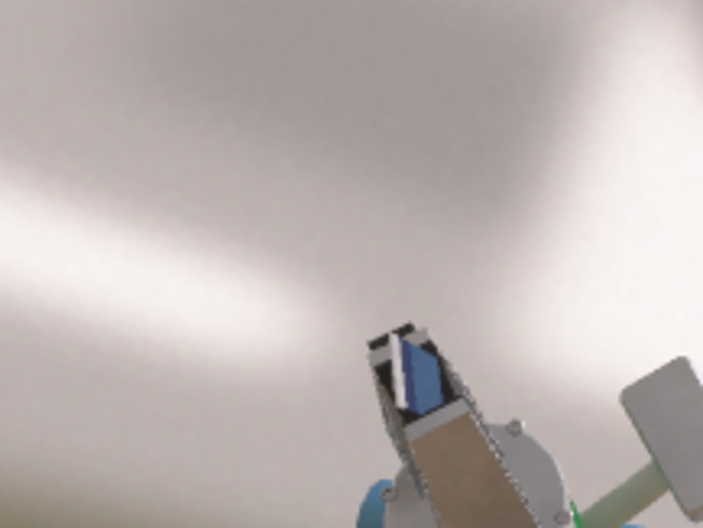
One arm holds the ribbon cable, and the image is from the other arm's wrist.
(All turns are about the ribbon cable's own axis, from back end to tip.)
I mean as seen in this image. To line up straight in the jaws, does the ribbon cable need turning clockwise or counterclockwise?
counterclockwise
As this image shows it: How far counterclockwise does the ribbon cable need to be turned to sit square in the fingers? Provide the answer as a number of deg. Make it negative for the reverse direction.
20
